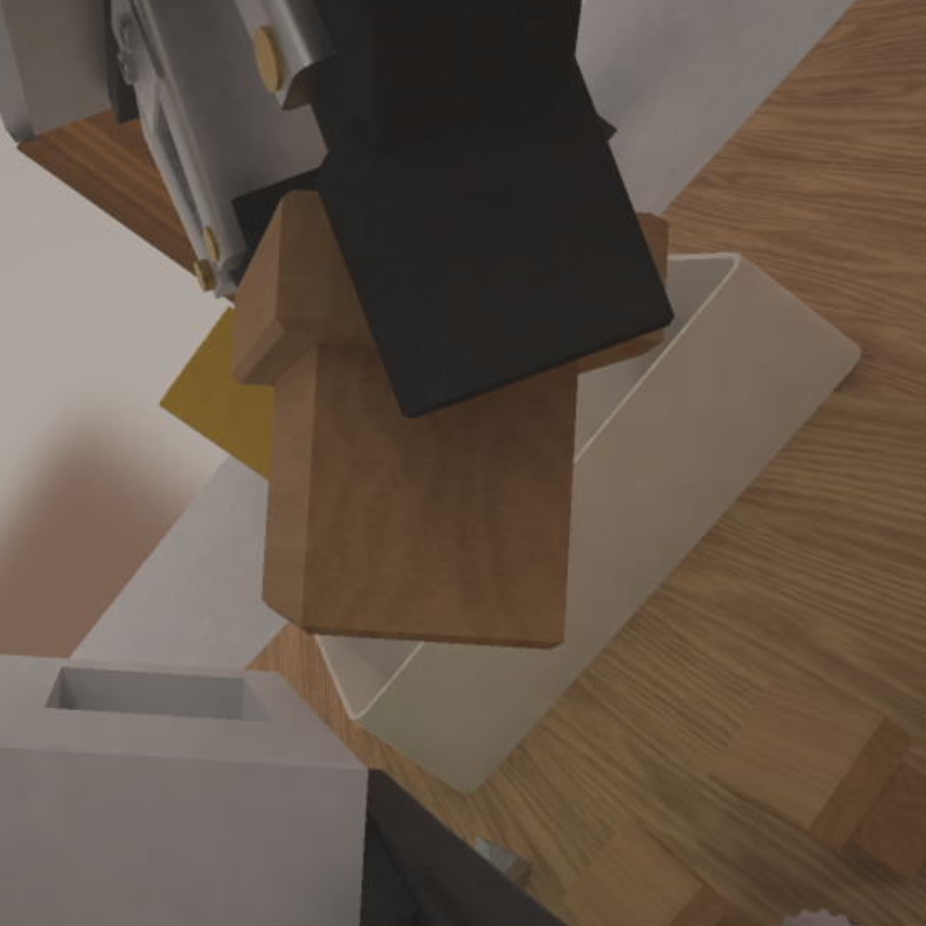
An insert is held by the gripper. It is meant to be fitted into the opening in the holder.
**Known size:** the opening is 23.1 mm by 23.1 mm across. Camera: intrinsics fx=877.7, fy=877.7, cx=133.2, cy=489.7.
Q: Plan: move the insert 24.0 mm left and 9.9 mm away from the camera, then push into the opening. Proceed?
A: Yes. It's already straight, so go ahead.

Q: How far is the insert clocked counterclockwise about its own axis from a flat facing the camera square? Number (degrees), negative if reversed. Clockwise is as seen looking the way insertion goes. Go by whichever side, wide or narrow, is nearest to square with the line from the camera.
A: 17
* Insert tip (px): (392, 626)
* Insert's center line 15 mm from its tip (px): (401, 473)
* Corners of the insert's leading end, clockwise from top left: (269, 607), (458, 619), (550, 649), (307, 634)
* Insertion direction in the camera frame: [-0.06, 1.00, -0.02]
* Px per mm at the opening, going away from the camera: 2.1
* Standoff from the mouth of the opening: 10.6 mm
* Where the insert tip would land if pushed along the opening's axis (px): (386, 734)
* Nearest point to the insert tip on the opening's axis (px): (161, 597)
